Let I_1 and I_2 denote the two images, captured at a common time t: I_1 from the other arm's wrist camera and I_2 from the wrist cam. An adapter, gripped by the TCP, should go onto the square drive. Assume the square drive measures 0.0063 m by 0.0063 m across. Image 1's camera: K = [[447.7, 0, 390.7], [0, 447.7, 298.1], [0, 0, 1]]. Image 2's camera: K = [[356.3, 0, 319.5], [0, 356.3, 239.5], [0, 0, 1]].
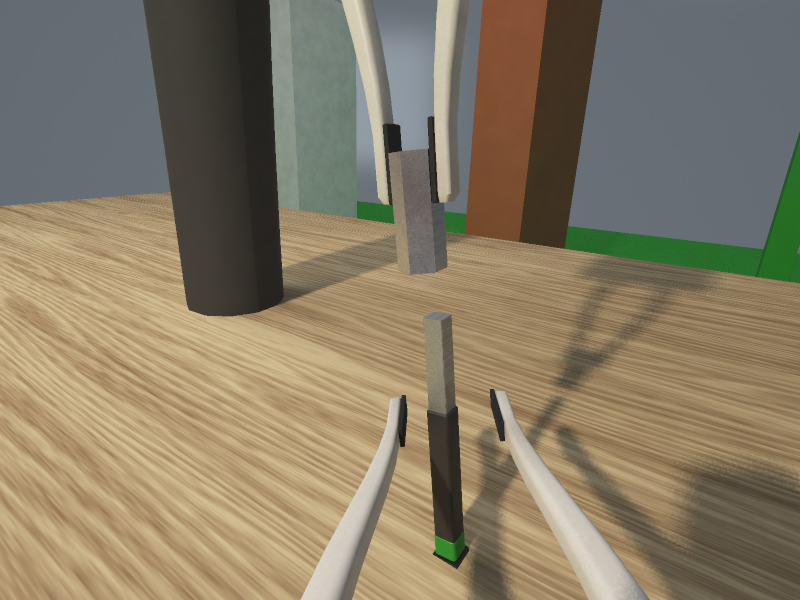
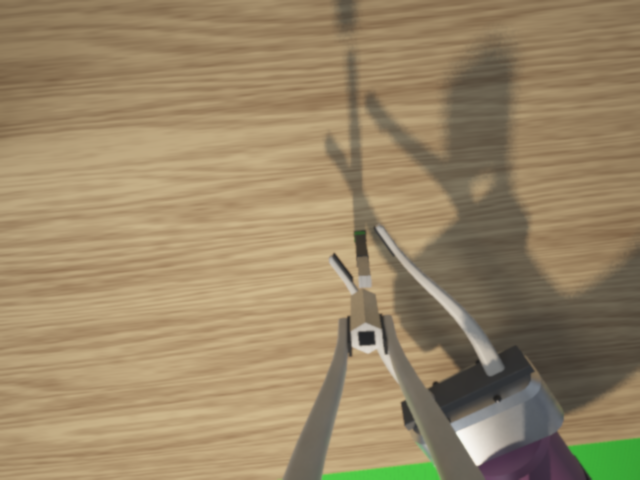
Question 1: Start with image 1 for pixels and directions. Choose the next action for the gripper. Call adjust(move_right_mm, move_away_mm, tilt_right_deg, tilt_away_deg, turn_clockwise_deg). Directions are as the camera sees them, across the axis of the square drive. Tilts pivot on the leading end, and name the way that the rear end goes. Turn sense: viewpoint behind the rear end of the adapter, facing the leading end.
adjust(3.2, 2.2, 1, 1, 2)

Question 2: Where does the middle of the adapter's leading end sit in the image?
(423, 269)

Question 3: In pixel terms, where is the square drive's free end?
(437, 316)

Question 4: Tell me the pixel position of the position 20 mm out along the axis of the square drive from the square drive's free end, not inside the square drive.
(433, 247)

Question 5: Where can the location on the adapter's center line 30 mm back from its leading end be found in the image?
(414, 156)

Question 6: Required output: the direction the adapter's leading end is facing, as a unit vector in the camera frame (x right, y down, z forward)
[0.09, 0.96, 0.28]

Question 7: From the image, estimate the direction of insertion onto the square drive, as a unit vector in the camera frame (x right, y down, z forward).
[0.08, 0.96, 0.27]

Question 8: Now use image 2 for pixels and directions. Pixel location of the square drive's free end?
(365, 281)

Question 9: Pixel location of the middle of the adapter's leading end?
(363, 301)

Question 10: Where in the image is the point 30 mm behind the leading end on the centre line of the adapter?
(366, 336)

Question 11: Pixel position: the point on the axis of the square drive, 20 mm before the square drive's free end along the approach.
(367, 299)

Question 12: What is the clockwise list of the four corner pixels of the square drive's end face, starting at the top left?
(358, 276), (371, 275), (371, 287), (359, 287)

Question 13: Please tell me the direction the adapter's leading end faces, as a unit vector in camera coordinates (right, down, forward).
[0.08, -0.30, 0.95]

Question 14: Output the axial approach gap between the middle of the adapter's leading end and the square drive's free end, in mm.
14.5 mm

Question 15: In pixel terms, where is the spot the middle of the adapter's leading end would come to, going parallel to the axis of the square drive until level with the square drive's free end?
(362, 288)

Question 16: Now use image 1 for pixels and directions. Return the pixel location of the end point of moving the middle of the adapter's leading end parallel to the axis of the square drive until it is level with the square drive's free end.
(426, 319)
